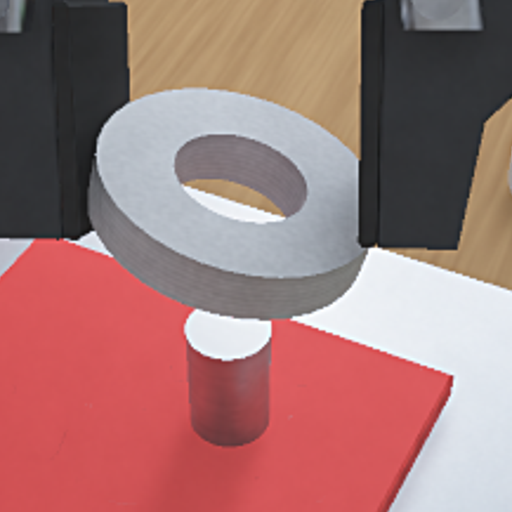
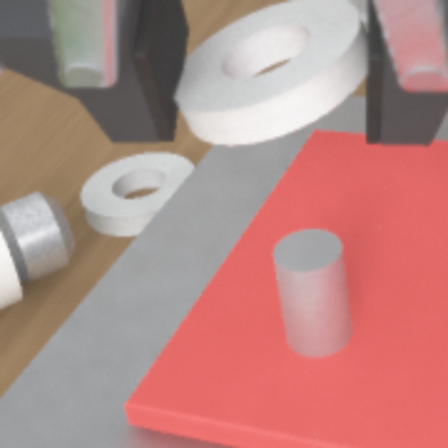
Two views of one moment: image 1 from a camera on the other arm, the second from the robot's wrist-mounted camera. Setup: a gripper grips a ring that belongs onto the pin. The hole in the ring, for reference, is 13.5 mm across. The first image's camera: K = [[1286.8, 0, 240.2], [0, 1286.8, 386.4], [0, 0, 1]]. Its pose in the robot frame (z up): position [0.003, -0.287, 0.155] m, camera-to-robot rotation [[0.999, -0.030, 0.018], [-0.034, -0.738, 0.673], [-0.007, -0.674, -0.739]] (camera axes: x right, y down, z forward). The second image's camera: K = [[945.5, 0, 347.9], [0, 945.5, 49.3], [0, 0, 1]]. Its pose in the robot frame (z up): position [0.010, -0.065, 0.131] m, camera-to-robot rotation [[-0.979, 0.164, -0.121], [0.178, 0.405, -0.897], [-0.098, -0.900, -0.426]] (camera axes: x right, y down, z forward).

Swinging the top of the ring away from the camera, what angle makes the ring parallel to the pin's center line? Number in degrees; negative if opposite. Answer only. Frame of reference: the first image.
-1

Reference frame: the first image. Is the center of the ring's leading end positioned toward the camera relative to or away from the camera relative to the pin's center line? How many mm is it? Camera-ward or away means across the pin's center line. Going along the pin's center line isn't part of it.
Toward, 8.4 mm

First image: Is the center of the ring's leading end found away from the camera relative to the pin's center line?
No
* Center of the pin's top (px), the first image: (228,328)
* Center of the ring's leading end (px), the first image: (227,221)
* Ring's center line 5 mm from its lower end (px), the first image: (239,183)
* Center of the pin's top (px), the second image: (307,249)
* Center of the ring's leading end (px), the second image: (280,83)
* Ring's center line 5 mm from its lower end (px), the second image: (267,55)
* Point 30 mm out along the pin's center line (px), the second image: (281,68)
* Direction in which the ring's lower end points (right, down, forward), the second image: [0.34, 0.82, 0.45]
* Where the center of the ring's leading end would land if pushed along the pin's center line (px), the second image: (300,217)
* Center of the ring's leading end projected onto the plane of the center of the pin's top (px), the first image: (230,379)

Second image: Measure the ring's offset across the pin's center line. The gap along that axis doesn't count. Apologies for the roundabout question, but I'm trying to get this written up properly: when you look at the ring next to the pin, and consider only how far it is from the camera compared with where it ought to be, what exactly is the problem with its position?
It's too far from the camera

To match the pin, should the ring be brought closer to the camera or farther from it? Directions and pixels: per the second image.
Closer
